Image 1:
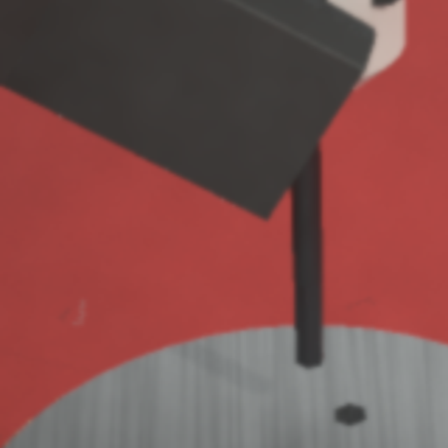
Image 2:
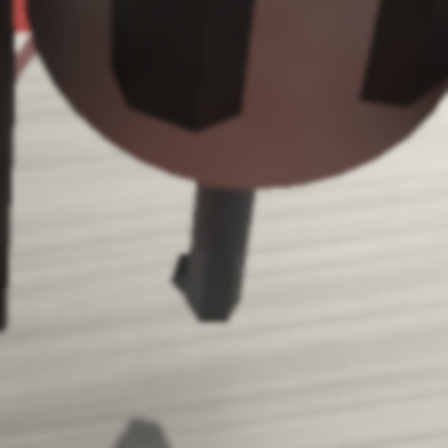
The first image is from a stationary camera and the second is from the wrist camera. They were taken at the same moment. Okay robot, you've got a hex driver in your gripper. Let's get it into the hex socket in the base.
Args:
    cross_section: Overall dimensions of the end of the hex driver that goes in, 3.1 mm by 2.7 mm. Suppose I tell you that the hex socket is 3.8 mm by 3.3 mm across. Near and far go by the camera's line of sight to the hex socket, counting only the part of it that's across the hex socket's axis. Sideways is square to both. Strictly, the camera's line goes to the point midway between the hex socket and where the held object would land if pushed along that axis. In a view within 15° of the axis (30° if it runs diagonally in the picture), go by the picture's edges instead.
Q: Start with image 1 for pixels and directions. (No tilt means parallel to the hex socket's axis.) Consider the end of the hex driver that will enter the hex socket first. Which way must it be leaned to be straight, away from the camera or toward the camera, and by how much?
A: Away from the camera, 6°

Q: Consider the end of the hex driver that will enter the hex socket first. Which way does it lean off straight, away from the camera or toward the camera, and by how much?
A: Toward the camera, 6°

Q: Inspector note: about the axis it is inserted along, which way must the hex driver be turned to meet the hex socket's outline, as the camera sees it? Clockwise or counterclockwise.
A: counterclockwise

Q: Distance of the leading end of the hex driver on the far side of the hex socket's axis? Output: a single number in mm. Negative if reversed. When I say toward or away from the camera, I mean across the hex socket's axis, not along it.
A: 1.2
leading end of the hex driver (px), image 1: (309, 361)
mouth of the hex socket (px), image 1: (350, 414)
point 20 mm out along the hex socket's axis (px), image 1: (344, 262)
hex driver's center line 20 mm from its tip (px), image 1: (306, 193)
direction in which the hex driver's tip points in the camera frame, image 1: [-0.03, 0.83, 0.55]
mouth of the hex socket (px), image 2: (200, 276)
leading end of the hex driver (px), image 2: (212, 301)
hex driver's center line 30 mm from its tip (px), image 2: (241, 57)
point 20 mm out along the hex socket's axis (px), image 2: (259, 132)
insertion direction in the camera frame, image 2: [-0.11, 0.49, 0.87]
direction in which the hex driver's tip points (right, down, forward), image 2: [0.00, 0.49, 0.87]
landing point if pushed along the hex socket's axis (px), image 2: (195, 342)
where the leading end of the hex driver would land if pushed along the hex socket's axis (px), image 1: (312, 409)
